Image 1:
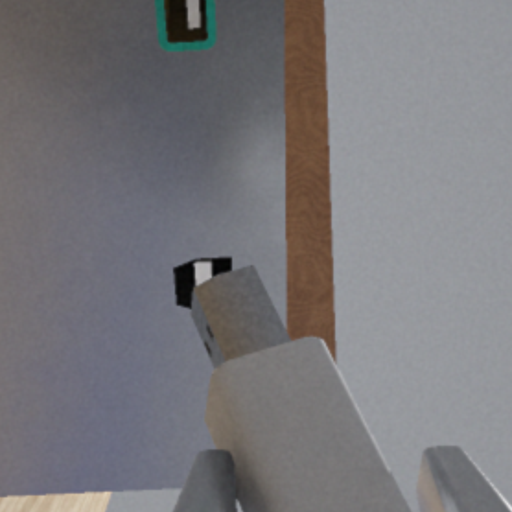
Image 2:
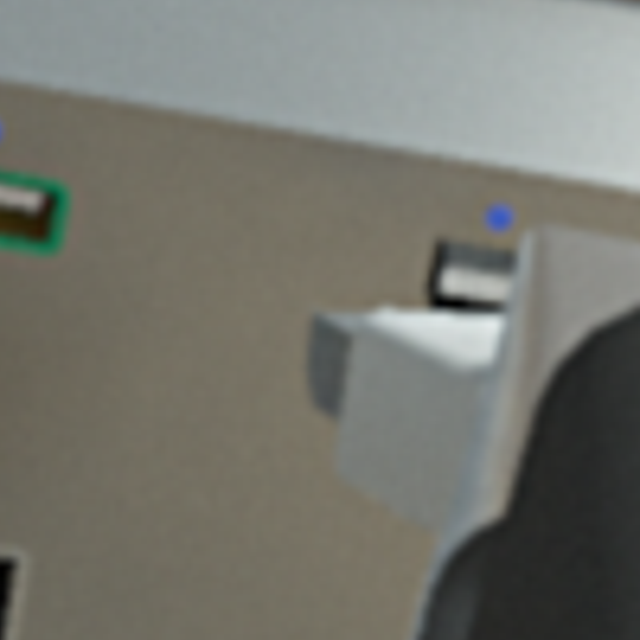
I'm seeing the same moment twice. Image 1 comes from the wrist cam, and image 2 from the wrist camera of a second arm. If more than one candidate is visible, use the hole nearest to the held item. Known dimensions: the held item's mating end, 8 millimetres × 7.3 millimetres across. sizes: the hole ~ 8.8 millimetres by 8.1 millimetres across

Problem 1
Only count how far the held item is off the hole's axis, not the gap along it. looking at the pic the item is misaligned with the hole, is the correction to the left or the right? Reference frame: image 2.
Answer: to the right

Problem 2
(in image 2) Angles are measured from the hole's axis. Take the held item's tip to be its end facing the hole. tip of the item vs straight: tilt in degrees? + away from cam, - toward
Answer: +17°

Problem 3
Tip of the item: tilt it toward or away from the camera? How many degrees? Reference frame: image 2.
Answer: Toward, 17°

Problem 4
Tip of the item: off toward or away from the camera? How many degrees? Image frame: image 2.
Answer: Away, 17°

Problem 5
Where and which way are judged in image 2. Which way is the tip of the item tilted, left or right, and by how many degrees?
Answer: Left, 27 degrees

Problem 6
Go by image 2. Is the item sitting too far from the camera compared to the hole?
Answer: No

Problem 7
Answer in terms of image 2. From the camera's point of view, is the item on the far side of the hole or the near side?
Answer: The near side

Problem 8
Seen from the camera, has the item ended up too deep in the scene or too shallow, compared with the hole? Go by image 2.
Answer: Too shallow
